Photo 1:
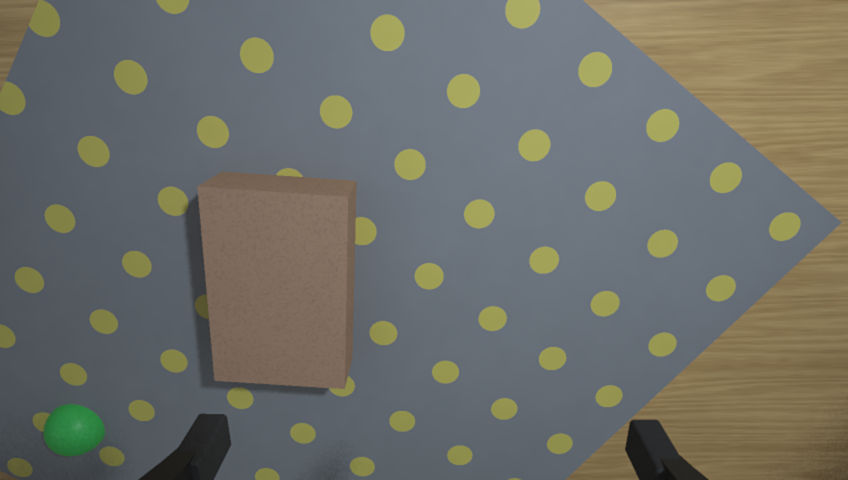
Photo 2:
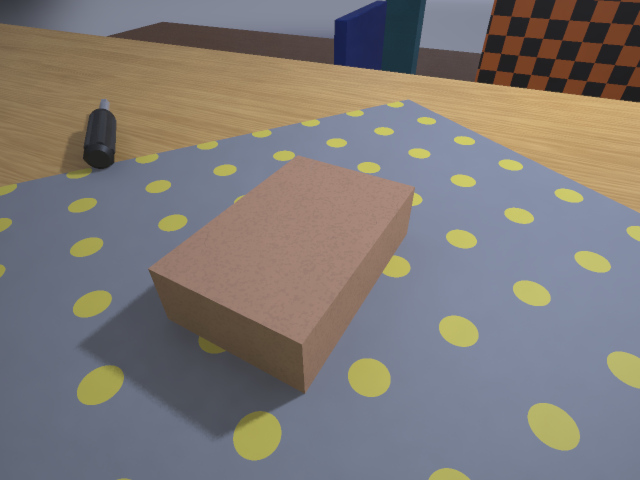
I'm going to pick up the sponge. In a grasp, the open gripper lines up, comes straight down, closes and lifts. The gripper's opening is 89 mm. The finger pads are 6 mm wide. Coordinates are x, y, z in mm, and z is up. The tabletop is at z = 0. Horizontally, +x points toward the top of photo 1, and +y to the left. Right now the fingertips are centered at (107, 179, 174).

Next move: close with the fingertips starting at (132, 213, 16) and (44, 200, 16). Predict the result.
The fingers miss it, and close on air.
